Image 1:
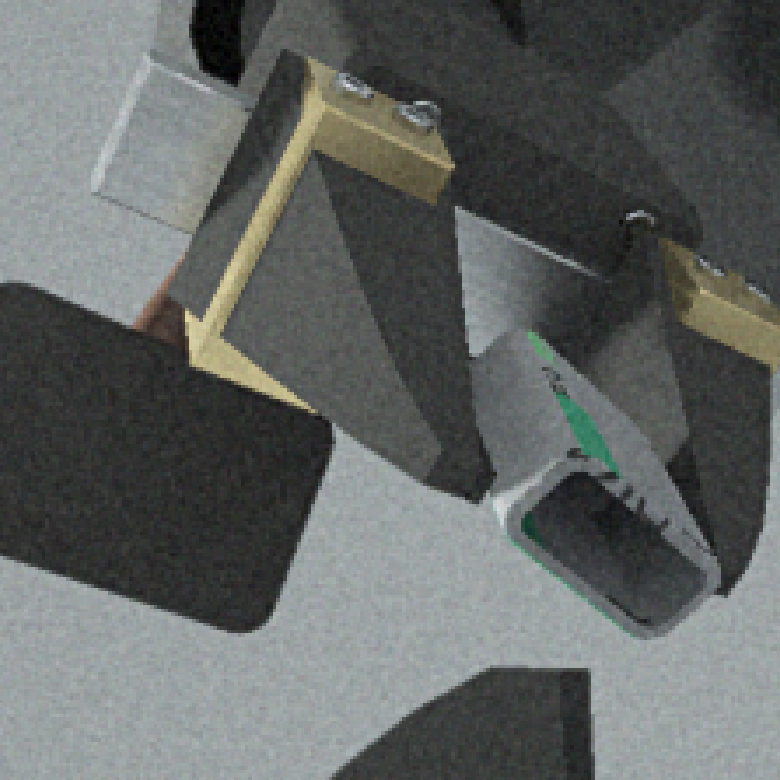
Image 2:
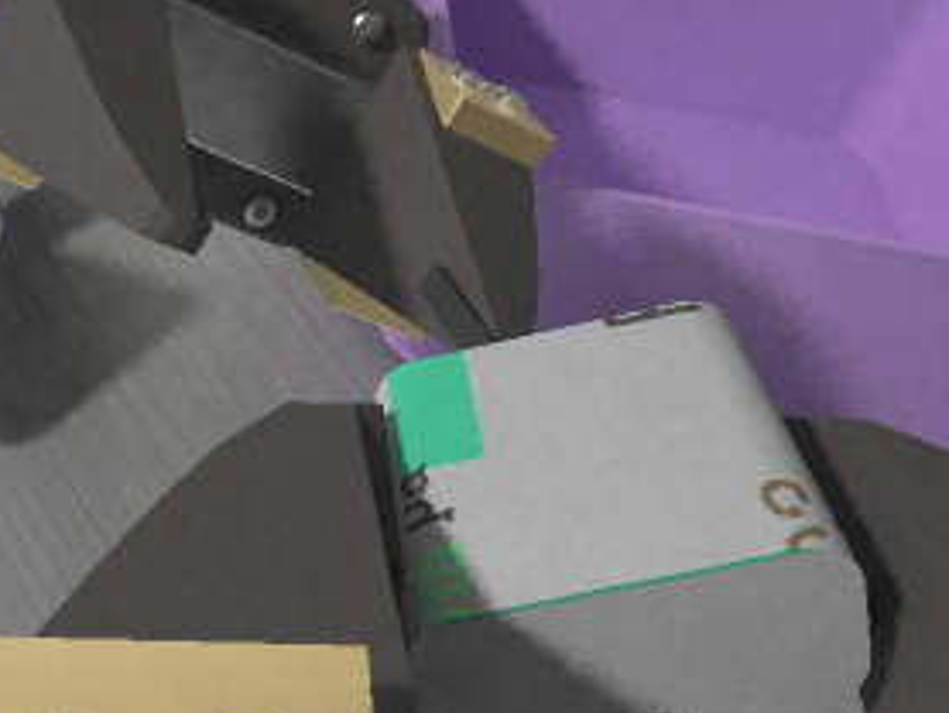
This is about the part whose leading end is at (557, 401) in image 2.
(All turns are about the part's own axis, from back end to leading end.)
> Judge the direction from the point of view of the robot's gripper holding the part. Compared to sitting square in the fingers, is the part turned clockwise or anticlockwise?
Anticlockwise
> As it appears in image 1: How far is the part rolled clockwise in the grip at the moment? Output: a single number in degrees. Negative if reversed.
17
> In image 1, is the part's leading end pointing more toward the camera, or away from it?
Toward
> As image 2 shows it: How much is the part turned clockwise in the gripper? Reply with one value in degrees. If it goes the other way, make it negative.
-17
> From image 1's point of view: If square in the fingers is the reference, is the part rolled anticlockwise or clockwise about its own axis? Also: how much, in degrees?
Clockwise, 17 degrees
